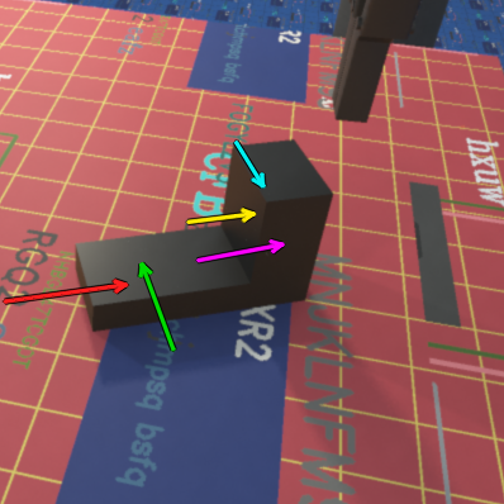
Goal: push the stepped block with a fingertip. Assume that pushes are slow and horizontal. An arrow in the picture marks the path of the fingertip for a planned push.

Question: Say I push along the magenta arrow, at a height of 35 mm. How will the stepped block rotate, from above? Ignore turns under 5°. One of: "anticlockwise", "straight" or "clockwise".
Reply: anticlockwise
